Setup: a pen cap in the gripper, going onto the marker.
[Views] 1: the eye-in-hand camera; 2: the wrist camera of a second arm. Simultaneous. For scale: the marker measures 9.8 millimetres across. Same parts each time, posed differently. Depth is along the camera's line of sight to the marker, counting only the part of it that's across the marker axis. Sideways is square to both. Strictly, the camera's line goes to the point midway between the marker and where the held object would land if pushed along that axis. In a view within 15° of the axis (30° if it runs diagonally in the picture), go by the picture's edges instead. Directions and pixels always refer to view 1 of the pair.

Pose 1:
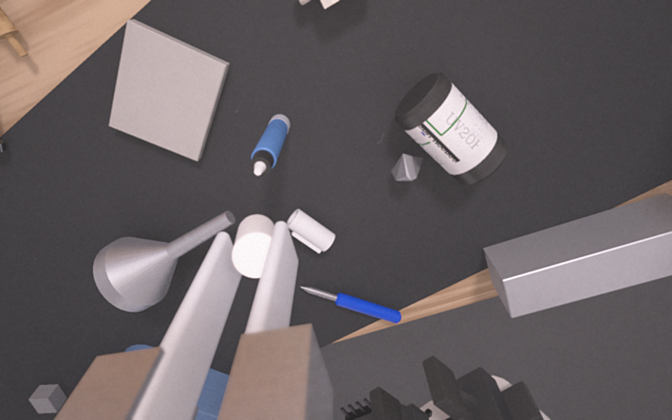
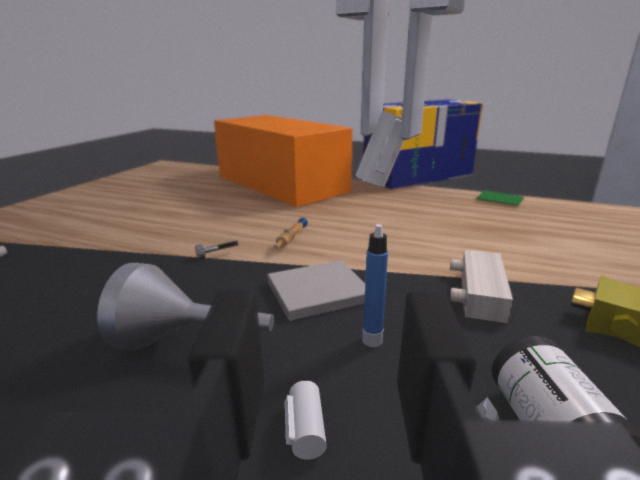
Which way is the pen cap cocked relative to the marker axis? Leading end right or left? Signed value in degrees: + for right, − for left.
-3
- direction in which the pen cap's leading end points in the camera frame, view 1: [-0.20, -0.17, 0.97]

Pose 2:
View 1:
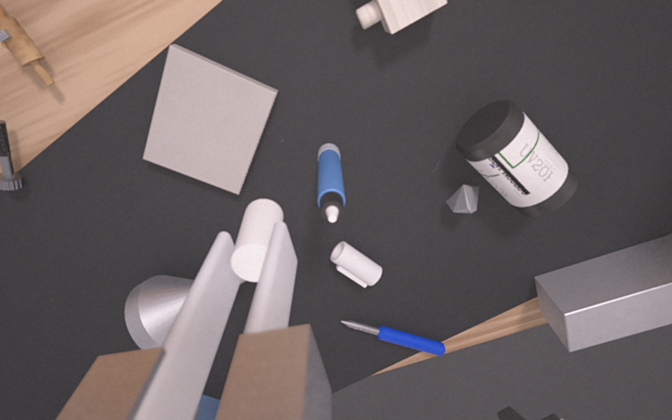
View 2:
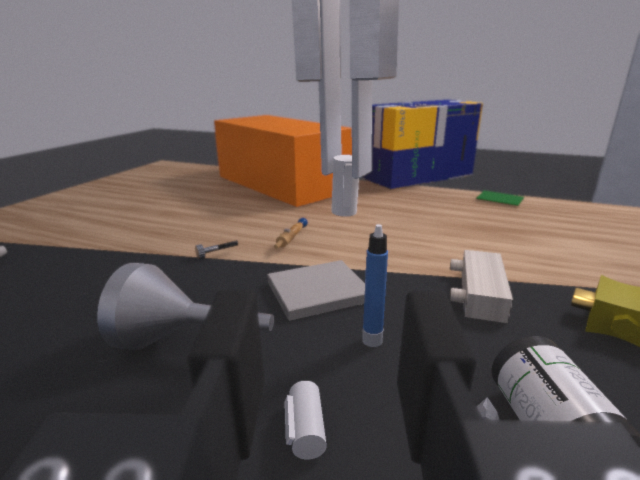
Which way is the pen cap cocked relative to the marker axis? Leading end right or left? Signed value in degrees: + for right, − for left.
-2
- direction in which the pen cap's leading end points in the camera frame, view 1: [-0.07, -0.46, 0.88]
